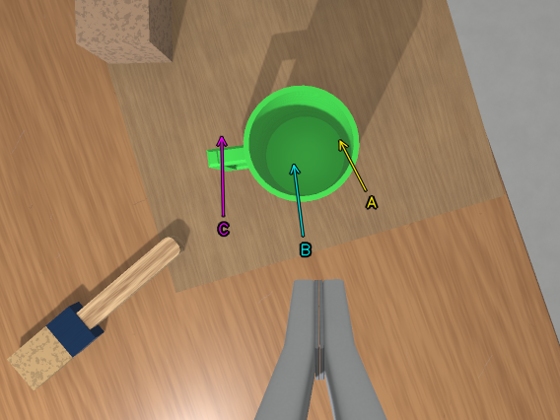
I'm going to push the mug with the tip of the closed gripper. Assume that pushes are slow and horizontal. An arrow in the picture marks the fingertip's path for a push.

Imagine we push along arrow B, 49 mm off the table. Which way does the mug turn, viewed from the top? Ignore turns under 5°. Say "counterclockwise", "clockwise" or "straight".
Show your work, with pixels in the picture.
The push goes from (303, 236) to (293, 165).
In the picture, it goes mostly up.
The center of mass is at (295, 152).
The push's line passes through the center of mass.
Pushing up, through the center of mass, slides it with almost no turn.
Answer: straight
